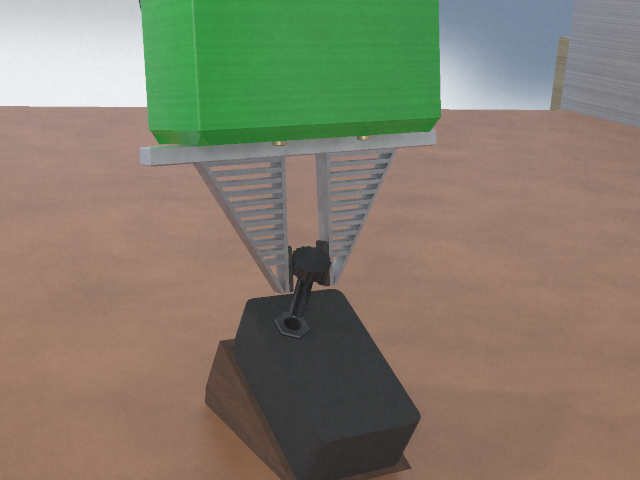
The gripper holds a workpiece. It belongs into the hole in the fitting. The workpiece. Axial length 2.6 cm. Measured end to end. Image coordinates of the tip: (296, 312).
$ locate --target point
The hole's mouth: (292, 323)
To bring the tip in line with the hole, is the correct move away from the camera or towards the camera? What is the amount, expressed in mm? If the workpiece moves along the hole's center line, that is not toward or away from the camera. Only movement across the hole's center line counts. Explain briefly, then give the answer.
Tip at (296, 312), hole at (292, 323)
Gap along the axis ≈ 2.6 mm
Pushed straight in, it lands at (294, 317)
Its miss has a component of 6.3 px away from the camera
Scale that way ≈ 1.8 px/mm
Offset = 6.3 / 1.8 = 3.5 mm
Answer: 3.5 mm towards

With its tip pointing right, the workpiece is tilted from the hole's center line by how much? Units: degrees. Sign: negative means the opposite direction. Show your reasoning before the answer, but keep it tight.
Tip at (296, 312)
20 mm back along its center line: (307, 272)
If it were straight, that would be at (310, 273)
The difference has a component of 3.0 px left
At about 2.8 px/mm, that's 3.0 / 2.8 = 1.1 mm
Its back end leans asin(1.1 / 20) = 3° that way, so its tip points right
Answer: 3

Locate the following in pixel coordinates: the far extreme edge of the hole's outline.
(294, 318)

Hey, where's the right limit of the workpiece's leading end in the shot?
(303, 315)

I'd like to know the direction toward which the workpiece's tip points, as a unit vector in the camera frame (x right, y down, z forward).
[-0.22, 0.76, 0.61]

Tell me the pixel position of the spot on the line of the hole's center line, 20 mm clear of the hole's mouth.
(307, 284)
